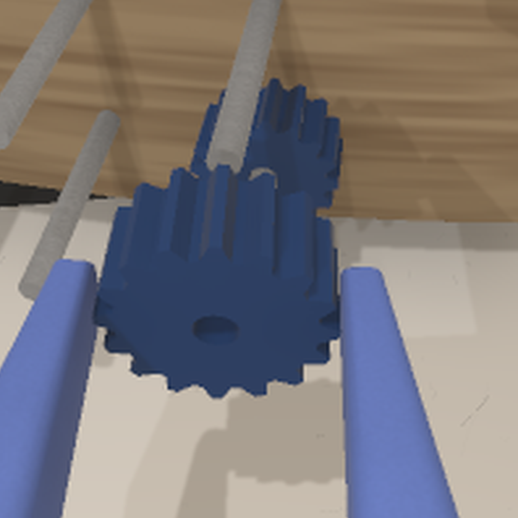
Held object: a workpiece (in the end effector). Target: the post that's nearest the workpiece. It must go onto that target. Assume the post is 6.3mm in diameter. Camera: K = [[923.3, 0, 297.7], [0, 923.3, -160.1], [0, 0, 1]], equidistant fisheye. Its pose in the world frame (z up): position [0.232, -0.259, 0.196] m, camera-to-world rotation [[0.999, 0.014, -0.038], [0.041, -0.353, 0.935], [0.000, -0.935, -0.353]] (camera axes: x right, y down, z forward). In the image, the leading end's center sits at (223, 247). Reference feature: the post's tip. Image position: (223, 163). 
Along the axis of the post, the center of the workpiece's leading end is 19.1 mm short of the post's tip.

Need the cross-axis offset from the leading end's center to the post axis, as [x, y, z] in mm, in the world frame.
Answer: [-3.1, 0.2, 1.4]
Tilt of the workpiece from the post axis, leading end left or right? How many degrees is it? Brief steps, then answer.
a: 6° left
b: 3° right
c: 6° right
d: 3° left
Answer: Leading end at (223, 247)
10 mm back along its center line: (219, 294)
If it were straight, that would be at (212, 293)
The difference has a component of 6.8 px right
At about 6.76 px/mm, that's 6.8 / 6.76 = 1.0 mm
Its tail end leans asin(1.0 / 10) = 6° that way, so its leading end points left
Final answer: a
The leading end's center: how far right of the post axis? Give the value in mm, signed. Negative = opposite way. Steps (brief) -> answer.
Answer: Leading end at (223, 247), post at (223, 163)
Gap along the axis ≈ 19.1 mm
Pushed straight on, it lands at (241, 170)
Its miss has a component of 19.2 px right
Scale that way ≈ 5.81 px/mm
Offset = 19.2 / 5.81 = 3.3 mm
Final answer: 3.3
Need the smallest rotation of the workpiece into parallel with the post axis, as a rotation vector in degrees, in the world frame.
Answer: [0, 0, -6]
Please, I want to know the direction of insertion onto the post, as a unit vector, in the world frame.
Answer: [0.06, 1.00, 0.00]
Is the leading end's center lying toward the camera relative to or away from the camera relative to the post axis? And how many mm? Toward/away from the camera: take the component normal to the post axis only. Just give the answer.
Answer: away, 0.7 mm
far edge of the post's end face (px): (220, 175)
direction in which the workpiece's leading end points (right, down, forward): [0.00, -0.35, 0.94]
